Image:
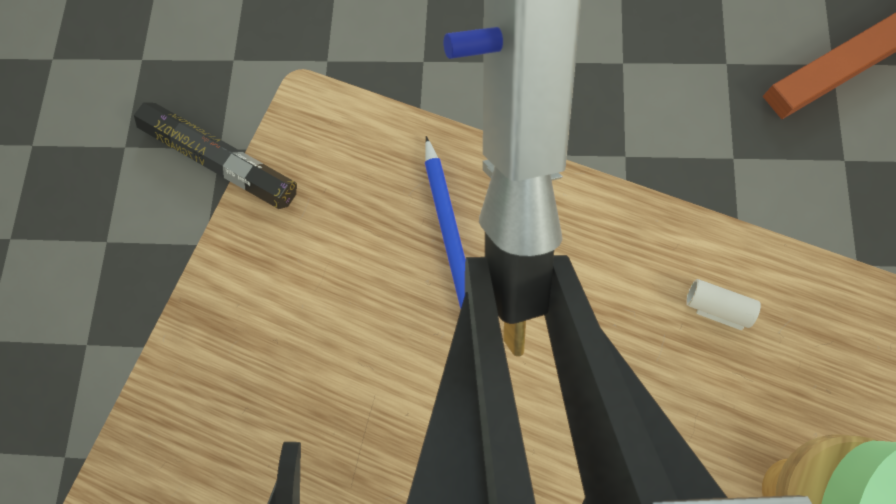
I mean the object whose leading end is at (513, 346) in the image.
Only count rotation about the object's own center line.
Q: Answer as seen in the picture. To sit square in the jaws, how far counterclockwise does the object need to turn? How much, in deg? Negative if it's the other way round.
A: -18
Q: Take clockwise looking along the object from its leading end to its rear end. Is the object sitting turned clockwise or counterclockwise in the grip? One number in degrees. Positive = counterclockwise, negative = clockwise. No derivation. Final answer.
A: -18
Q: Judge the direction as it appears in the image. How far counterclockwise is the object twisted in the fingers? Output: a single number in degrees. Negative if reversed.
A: 18
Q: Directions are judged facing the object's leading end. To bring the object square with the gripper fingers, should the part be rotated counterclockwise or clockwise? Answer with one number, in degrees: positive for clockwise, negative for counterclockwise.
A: -18
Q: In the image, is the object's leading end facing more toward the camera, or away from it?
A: Away
